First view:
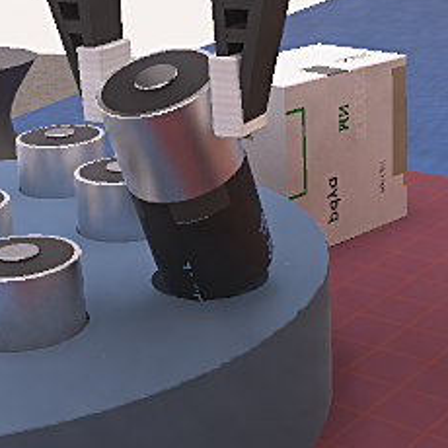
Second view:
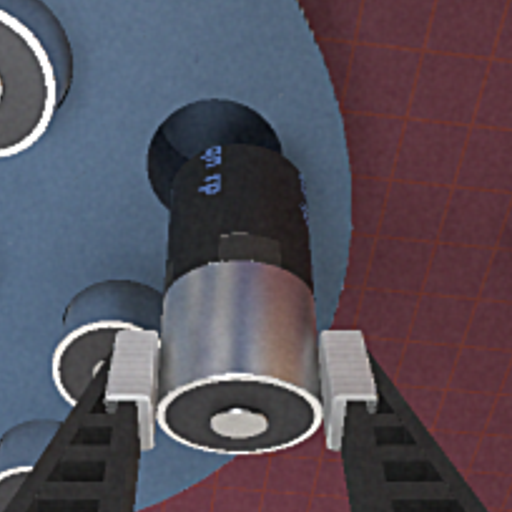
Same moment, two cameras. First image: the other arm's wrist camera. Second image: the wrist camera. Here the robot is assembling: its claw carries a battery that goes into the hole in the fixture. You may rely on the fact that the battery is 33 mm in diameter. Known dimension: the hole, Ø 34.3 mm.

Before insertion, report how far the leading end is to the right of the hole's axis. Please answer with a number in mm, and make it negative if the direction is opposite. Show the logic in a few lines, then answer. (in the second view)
Leading end at (238, 193), hole at (215, 166)
Gap along the axis ≈ 7.0 mm
Pushed straight in, it lands at (237, 182)
Its miss has a component of 22.1 px to the right
Scale that way ≈ 3.98 px/mm
Offset = 22.1 / 3.98 = 5.6 mm
Answer: 5.6

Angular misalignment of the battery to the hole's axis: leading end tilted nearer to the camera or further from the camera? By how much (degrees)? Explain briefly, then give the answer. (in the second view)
If it were straight, the battery would be seen about 25° from end-on
It's seen about 46° from end-on
Its rear end leans 46 - 25 = 21° further from the camera, so its leading end points nearer to the camera
Answer: nearer, 21 deg

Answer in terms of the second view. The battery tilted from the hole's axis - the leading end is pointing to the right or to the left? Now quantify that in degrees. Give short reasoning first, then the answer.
Leading end at (238, 193)
50 mm back along its center line: (239, 370)
If it were straight, that would be at (244, 306)
The difference has a component of 5.8 px to the left
At about 5.05 px/mm, that's 5.8 / 5.05 = 1.1 mm
Its rear end leans asin(1.1 / 50) = 1° that way, so its leading end points to the right
Answer: right, 1 deg

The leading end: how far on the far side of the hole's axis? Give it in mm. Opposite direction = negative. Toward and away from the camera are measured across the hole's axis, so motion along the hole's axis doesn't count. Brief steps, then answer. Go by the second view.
The second view: leading end at (238, 193), hole at (215, 166)
The first view: leading end at (217, 261), hole at (210, 276)
Let g be the gap along the axis, d the offset away from the second view's camera, and s the offset to the right in the second view
s ≈ 5.5 mm
In the second view it looks 6.6 mm out along the axis: 0.39 g + 0.92 d - 0.03 s = 6.6
In the first view it looks 4.0 mm out along the axis: 0.93 g - 0.31 d - 0.2 s = 4.0
Solving: g = 7.0 mm, d = 4.4 mm
Answer: 4.4
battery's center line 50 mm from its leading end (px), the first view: (168, 115)
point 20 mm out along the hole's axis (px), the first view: (206, 211)
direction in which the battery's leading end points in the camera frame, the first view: [0.25, 0.81, 0.53]
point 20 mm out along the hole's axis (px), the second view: (215, 201)
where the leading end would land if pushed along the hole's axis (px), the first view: (218, 284)

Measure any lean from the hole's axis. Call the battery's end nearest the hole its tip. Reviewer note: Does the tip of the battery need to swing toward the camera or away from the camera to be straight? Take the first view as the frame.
The tip needs to swing 17° toward the camera.

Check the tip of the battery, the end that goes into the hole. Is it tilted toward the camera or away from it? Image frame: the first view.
Away from it
